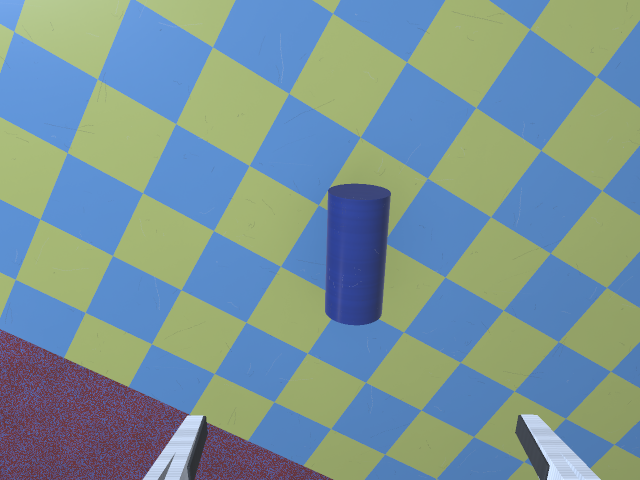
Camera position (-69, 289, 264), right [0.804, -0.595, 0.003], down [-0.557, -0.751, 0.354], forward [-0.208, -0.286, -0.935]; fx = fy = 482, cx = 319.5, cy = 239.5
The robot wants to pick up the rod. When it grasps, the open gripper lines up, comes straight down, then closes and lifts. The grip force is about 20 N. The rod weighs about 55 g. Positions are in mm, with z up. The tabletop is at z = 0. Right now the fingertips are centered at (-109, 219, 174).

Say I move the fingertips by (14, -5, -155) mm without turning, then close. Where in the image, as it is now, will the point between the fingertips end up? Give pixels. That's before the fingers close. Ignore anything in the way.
(363, 210)

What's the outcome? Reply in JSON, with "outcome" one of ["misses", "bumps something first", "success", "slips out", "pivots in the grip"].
{"outcome": "success"}
